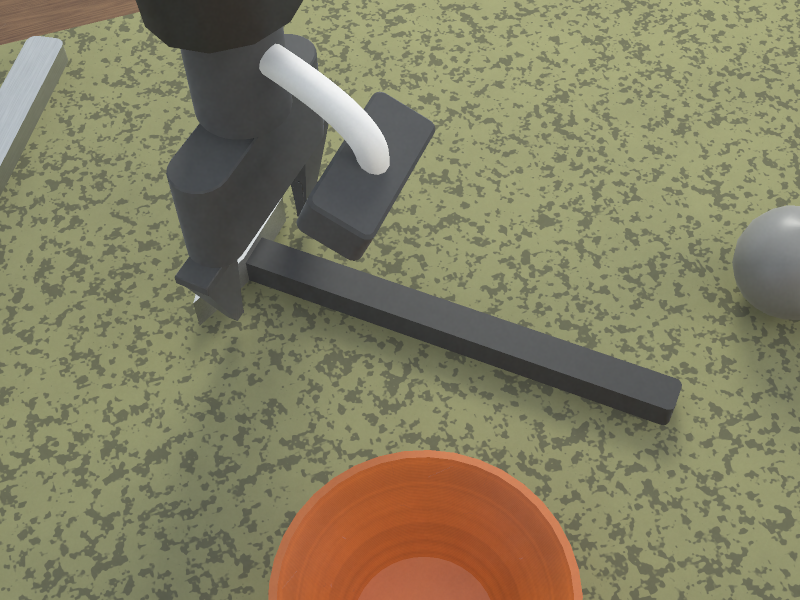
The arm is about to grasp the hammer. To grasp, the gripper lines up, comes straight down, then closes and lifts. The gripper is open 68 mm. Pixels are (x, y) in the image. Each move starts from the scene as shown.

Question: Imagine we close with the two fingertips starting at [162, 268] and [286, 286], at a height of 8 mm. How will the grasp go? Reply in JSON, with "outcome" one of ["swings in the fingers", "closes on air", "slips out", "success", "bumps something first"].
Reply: {"outcome": "bumps something first"}

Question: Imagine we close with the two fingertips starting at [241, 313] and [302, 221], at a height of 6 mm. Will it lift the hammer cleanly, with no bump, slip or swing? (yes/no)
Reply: yes

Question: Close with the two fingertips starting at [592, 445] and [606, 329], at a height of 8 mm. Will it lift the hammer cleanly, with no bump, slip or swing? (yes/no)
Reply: no

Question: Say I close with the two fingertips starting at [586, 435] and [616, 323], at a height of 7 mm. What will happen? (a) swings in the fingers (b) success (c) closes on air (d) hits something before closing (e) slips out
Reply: a

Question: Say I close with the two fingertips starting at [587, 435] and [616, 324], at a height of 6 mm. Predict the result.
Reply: It swings in the fingers, since they grip too far from its center of mass.

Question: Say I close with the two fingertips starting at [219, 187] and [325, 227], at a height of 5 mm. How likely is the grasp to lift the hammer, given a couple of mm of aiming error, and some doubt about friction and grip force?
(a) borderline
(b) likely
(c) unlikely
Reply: a
